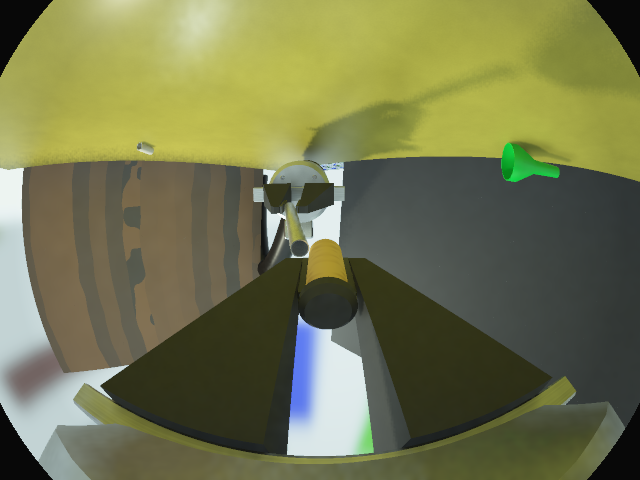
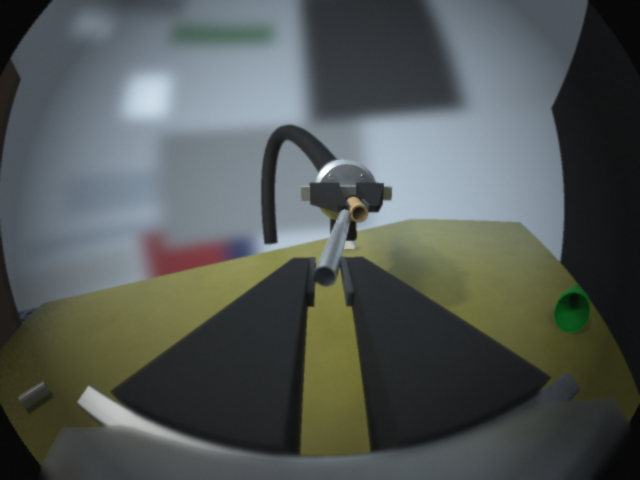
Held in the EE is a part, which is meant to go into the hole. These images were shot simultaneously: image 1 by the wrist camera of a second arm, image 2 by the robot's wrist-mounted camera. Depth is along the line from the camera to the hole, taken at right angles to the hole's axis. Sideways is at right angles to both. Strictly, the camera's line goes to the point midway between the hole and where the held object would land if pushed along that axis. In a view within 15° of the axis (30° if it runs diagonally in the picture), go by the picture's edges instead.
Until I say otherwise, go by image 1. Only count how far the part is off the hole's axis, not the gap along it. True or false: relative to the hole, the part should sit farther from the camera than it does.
False

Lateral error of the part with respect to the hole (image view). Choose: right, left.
Left

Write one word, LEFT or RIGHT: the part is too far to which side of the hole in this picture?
LEFT

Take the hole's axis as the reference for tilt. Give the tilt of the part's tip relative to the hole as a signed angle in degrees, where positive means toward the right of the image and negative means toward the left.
+11°

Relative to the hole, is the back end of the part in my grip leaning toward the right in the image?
No

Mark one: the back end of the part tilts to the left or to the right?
left
